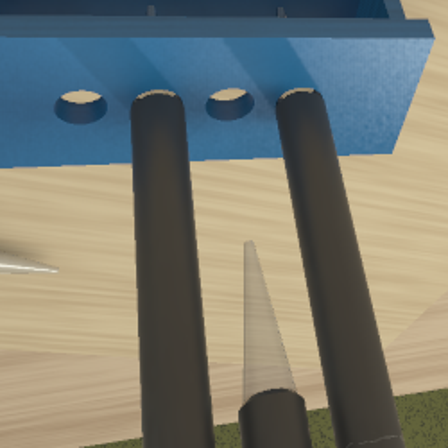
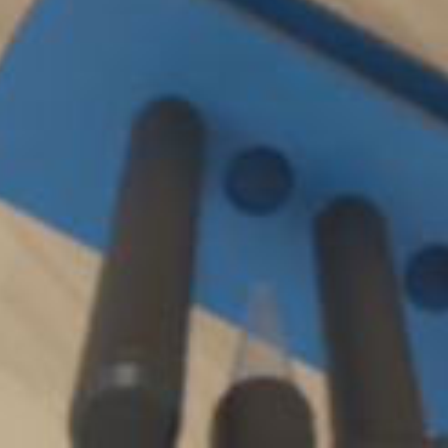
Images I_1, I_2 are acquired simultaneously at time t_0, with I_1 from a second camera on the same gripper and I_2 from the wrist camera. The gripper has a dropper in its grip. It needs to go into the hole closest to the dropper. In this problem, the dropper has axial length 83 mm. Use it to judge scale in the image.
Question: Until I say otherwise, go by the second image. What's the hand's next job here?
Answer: It's lined up and straight, so slide it straight in.
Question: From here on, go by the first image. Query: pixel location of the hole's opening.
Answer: (229, 105)
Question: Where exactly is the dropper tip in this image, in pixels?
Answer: (248, 243)
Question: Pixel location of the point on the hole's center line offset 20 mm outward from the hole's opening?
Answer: (244, 207)
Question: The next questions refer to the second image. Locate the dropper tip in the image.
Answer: (260, 288)
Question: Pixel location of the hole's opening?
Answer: (258, 180)
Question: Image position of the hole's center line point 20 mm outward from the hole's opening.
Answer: (259, 260)
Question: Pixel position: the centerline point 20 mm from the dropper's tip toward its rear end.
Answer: (261, 401)
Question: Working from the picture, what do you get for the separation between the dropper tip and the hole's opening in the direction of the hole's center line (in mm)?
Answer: 26.0 mm
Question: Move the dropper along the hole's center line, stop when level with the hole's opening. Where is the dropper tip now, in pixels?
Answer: (259, 180)
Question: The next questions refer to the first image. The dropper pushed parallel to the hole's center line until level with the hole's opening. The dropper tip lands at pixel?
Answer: (229, 105)
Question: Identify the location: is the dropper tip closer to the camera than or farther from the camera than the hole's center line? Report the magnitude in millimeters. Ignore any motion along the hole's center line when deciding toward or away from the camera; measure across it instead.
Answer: Farther, 0.1 mm
